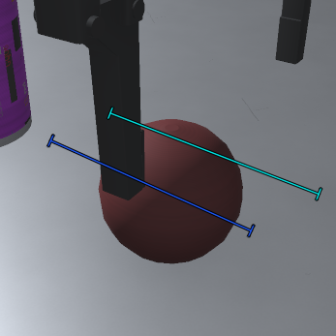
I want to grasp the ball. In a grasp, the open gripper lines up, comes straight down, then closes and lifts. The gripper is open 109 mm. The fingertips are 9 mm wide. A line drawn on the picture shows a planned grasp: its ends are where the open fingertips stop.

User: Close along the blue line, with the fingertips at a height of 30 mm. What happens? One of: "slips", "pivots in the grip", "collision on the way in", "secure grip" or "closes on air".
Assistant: secure grip
